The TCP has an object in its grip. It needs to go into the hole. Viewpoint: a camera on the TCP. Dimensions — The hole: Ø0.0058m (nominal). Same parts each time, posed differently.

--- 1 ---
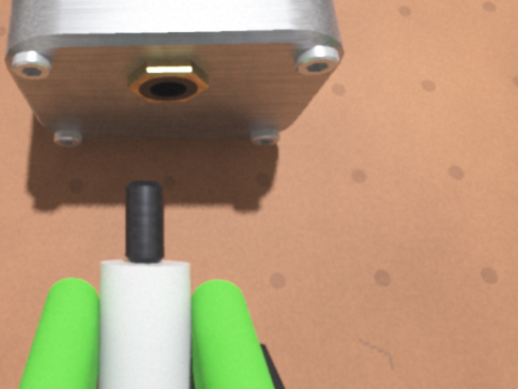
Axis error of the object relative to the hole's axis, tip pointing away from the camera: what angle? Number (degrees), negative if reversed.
-9

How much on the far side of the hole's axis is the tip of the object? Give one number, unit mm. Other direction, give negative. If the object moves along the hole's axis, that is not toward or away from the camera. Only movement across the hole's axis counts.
0.3
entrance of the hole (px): (168, 89)

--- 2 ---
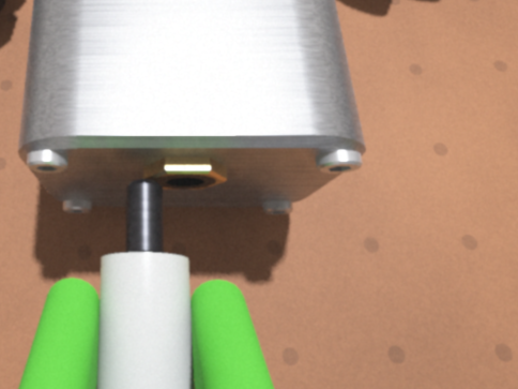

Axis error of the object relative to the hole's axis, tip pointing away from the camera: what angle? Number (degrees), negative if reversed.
3

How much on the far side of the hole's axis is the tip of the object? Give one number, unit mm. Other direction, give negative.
-0.7
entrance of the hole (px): (185, 181)

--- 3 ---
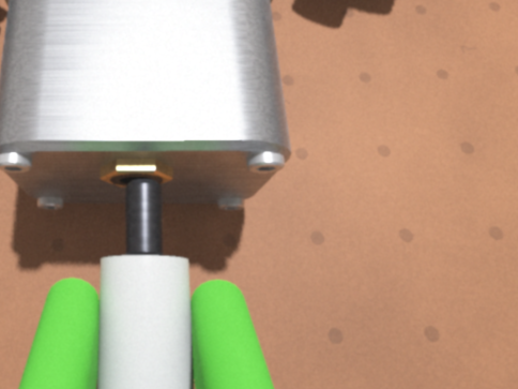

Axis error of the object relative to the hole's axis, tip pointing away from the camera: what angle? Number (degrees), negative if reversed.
0

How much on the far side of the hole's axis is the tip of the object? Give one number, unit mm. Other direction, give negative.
-11.3
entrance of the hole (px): (136, 180)

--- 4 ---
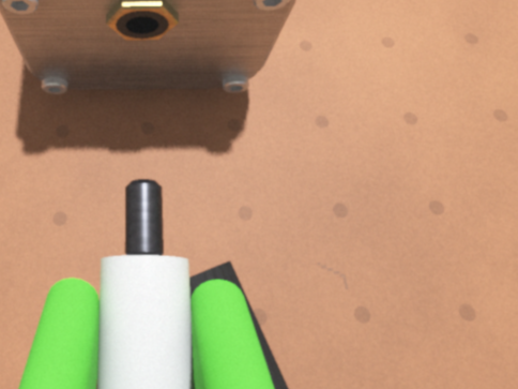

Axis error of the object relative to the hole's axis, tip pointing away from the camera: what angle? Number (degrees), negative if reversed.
0

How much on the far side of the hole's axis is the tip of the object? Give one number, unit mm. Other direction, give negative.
0.0
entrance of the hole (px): (142, 25)

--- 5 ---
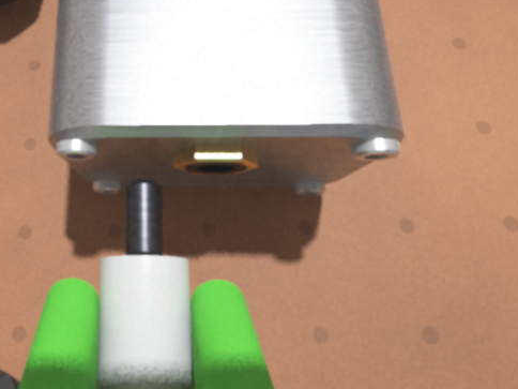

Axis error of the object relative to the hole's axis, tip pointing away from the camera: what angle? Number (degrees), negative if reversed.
4
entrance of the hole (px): (215, 168)

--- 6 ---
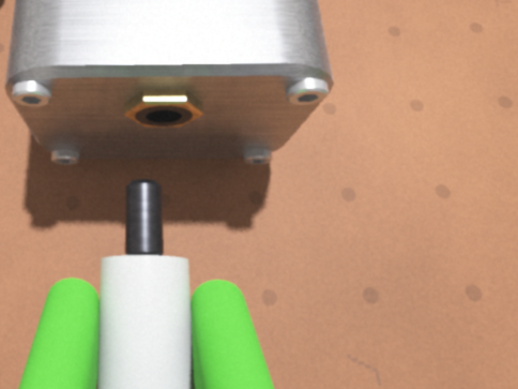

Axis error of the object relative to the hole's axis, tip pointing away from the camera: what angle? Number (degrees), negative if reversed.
0

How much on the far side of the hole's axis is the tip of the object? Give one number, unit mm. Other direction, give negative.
-0.8
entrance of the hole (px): (163, 116)
